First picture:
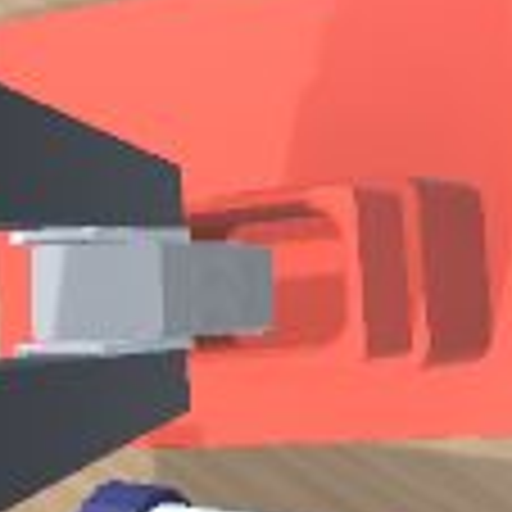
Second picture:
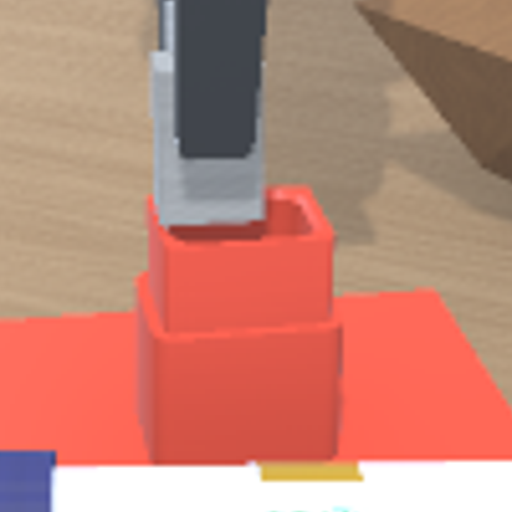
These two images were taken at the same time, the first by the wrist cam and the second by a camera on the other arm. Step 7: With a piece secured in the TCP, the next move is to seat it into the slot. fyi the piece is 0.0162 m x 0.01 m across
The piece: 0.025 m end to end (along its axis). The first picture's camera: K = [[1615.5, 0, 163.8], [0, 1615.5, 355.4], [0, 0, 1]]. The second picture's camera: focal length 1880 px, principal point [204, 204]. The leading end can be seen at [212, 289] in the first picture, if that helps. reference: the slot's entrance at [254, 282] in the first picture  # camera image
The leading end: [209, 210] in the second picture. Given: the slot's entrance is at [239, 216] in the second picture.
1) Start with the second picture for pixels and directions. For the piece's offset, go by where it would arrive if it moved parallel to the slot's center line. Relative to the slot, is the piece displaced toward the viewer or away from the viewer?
Toward the viewer
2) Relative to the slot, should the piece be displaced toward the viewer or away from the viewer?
Away from the viewer
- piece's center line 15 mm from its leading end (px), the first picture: [144, 290]
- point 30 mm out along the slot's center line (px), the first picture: [120, 286]
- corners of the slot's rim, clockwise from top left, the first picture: [167, 224], [336, 205], [346, 344], [177, 355]
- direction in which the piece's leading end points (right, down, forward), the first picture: [0.51, -0.04, 0.86]
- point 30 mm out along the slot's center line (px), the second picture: [242, 33]
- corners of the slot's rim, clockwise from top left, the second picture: [161, 200], [296, 191], [319, 232], [177, 242]
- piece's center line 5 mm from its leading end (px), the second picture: [208, 180]
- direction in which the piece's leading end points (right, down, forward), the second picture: [0.01, 0.92, 0.40]
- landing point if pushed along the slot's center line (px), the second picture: [209, 219]
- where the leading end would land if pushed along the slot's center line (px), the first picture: [218, 289]
